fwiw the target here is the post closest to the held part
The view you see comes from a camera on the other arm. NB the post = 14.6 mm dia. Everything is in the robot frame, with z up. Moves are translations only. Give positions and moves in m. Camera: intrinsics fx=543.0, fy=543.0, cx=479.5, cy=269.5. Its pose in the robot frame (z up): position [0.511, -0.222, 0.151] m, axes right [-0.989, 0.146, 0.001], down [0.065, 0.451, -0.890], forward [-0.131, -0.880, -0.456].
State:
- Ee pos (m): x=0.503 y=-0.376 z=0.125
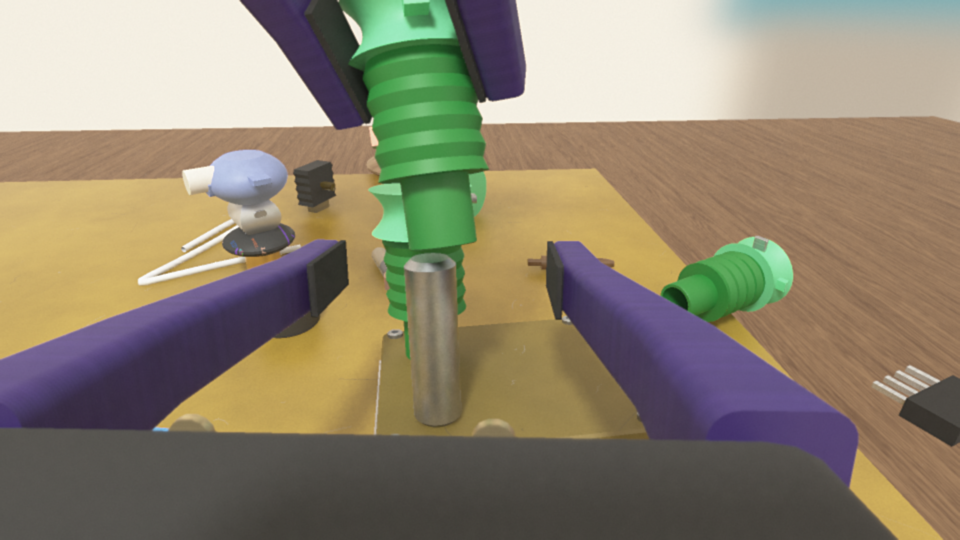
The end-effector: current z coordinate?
0.125
